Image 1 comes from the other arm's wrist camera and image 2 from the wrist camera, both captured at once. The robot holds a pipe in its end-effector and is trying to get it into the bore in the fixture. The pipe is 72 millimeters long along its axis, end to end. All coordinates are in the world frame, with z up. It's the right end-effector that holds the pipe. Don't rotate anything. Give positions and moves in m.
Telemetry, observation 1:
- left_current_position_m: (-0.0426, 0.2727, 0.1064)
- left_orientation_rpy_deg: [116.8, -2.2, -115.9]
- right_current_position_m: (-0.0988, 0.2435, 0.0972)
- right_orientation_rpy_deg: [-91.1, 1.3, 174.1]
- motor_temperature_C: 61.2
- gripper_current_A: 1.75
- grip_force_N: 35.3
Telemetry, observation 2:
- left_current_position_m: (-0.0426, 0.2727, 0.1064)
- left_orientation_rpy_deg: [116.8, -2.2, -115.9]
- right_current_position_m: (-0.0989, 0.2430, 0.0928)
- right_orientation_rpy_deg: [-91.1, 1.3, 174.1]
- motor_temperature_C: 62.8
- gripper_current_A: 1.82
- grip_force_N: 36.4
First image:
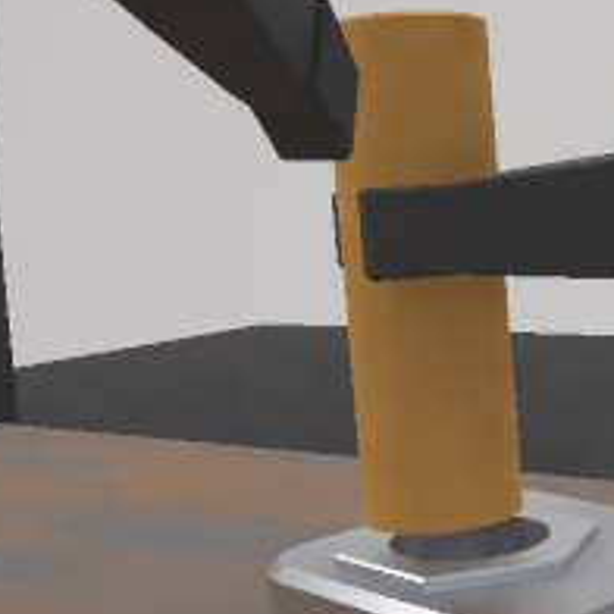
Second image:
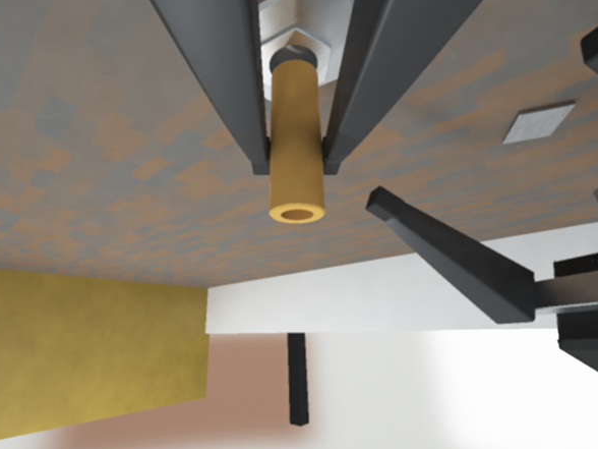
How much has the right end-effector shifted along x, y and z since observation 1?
(-0.0001, -0.0005, -0.0044)

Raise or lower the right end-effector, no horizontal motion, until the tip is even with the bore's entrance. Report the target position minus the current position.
(0.0000, 0.0000, -0.0043)

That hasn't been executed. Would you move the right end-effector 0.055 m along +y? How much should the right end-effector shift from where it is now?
(0.0000, 0.0550, 0.0000)
